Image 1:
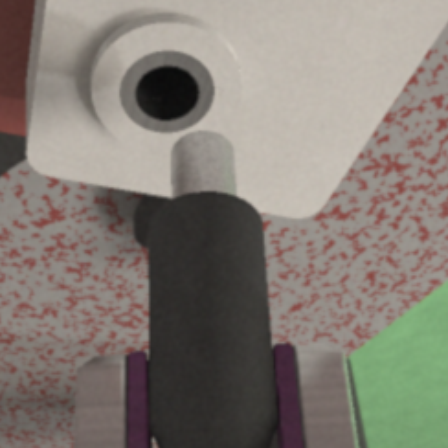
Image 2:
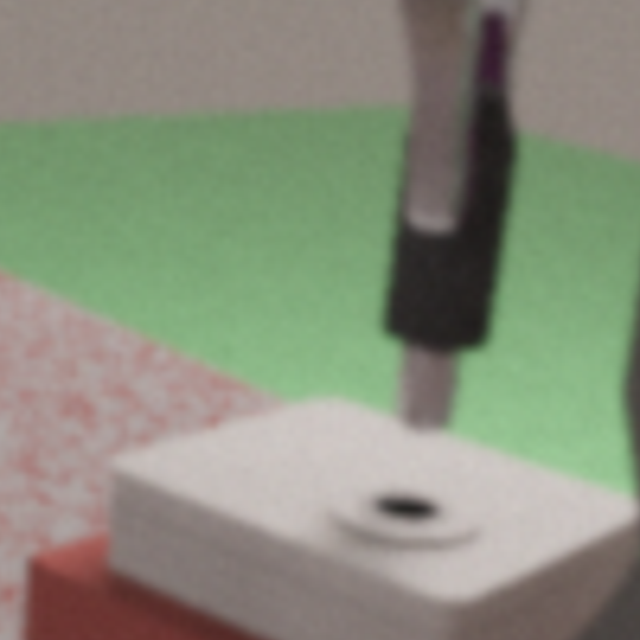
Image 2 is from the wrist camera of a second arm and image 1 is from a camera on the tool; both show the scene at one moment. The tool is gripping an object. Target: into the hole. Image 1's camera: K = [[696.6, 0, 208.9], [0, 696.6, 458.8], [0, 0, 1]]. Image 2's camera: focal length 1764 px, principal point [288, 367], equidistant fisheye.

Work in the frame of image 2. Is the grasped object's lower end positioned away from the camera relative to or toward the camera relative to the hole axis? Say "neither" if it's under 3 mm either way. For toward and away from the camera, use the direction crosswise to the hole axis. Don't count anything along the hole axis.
Away
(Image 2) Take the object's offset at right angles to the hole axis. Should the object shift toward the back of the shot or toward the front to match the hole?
Toward the front
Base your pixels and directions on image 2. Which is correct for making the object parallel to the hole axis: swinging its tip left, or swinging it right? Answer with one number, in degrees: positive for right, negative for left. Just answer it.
+1.5
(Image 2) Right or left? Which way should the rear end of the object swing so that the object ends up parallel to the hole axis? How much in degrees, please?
Left, 1.5 degrees
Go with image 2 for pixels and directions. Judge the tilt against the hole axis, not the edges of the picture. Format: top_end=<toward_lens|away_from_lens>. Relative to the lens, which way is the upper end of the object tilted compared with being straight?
top_end=toward_lens
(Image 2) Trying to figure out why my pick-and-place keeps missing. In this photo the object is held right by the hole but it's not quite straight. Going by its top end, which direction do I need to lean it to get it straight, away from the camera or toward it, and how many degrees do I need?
Away from the camera, 4.1°
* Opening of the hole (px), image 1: [167, 94]
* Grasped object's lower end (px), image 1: [202, 147]
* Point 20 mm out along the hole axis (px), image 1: [178, 201]
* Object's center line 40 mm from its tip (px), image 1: [213, 410]
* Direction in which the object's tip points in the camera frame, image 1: [-0.04, -0.94, 0.33]
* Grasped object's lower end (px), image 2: [422, 426]
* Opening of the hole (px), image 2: [407, 508]
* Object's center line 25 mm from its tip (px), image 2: [446, 257]
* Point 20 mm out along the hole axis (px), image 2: [422, 373]
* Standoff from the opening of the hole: 11.1 mm
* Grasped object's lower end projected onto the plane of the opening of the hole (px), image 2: [413, 498]
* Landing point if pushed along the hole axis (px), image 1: [195, 90]
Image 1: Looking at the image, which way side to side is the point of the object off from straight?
Right
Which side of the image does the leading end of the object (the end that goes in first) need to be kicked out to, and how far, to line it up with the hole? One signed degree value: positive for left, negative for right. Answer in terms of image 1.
3.7°
